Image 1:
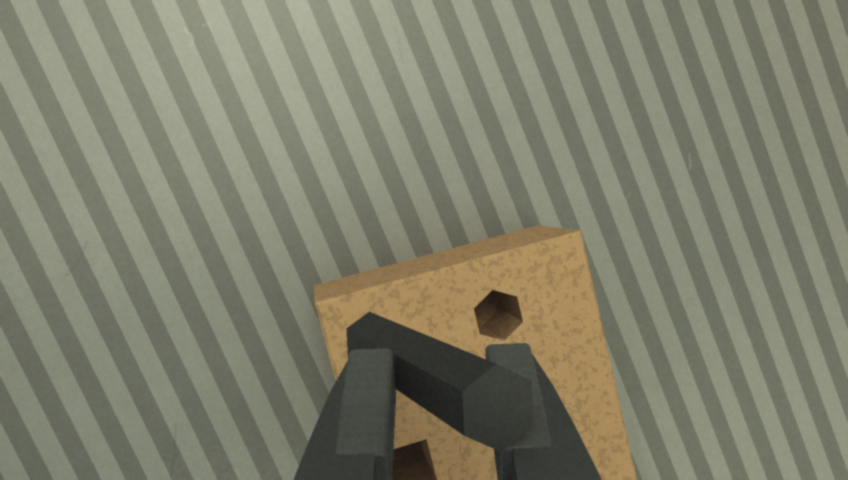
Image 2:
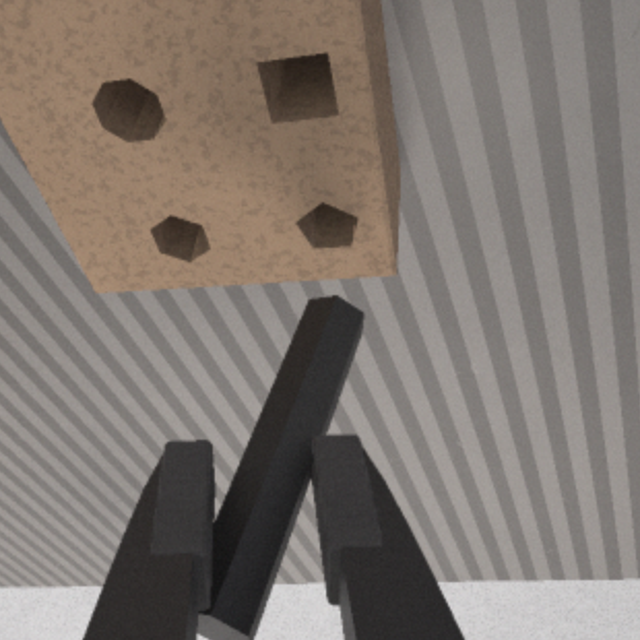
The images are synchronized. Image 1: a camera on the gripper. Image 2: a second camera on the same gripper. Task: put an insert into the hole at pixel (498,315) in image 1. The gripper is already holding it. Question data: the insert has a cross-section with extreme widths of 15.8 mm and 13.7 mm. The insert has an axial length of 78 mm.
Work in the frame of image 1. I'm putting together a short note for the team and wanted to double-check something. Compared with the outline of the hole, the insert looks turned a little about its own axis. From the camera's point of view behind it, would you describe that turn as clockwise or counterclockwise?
Clockwise

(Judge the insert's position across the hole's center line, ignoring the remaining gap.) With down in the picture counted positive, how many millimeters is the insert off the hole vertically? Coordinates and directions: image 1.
1.9 mm

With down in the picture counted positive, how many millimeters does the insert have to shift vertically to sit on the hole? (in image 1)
-1.9 mm

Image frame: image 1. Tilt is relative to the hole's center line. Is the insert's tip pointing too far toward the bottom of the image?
Yes

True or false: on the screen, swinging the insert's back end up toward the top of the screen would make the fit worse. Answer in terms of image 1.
True

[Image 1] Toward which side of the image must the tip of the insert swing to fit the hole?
Right

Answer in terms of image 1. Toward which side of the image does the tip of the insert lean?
Left

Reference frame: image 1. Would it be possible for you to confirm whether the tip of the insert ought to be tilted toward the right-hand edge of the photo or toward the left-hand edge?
It ought to be tilted toward the right-hand edge.

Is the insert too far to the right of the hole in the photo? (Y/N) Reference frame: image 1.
N
